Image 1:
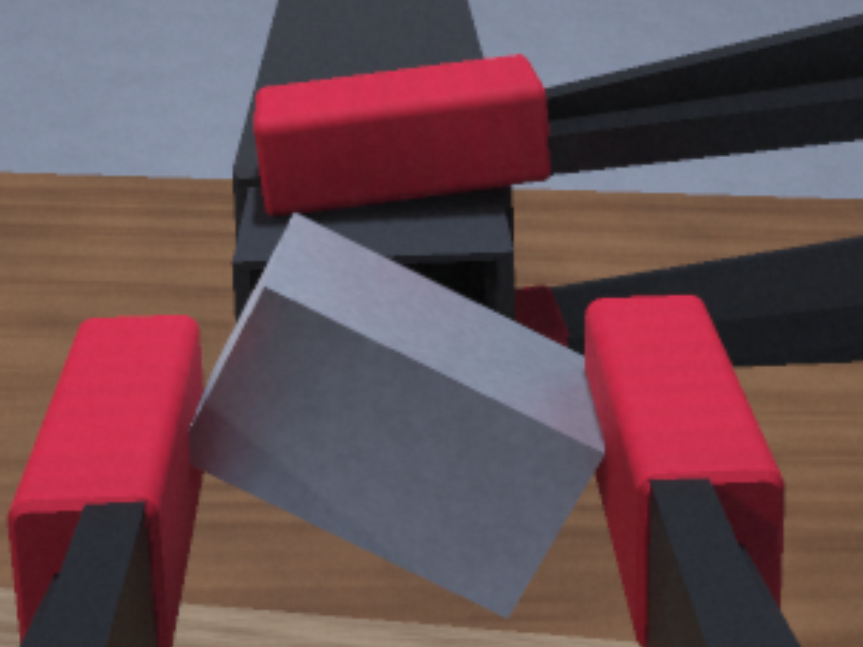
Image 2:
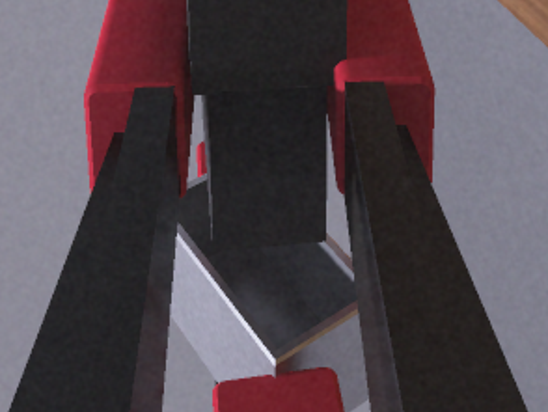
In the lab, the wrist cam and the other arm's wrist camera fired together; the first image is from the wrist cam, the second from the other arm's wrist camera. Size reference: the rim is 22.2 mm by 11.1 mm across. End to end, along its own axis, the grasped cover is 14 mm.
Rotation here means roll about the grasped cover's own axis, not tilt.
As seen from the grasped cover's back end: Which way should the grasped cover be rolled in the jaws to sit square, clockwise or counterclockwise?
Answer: counterclockwise

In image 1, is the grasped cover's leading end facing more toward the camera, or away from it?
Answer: away

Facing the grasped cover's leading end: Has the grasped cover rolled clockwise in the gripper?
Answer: no

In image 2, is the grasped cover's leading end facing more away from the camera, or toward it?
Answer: toward
